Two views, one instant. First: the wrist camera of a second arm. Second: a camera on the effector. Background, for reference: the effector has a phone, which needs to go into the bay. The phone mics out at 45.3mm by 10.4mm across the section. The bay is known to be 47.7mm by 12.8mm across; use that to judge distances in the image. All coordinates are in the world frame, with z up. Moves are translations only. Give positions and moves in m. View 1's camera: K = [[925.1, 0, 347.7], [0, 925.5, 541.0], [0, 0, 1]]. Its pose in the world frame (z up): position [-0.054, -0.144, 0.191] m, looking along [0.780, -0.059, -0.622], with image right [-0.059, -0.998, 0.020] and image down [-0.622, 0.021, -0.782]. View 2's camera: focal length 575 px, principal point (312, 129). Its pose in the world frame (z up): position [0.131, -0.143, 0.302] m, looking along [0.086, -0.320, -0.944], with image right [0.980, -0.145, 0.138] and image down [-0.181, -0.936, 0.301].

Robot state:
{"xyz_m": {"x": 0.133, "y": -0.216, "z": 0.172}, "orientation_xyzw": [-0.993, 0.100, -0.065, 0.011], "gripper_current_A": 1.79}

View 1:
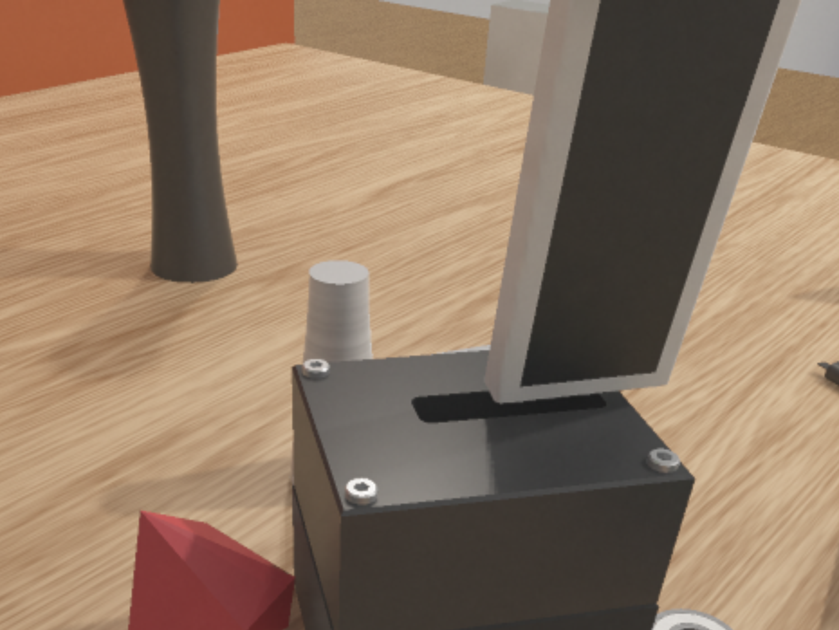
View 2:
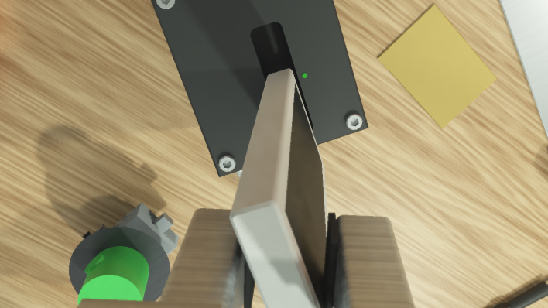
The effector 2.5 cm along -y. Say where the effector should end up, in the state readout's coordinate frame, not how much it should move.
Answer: {"x": 0.133, "y": -0.241, "z": 0.172}
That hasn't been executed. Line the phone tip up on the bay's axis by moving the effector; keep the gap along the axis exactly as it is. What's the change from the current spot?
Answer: {"x": -0.003, "y": 0.017, "z": 0.000}
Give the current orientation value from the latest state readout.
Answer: [-0.993, 0.100, -0.065, 0.011]
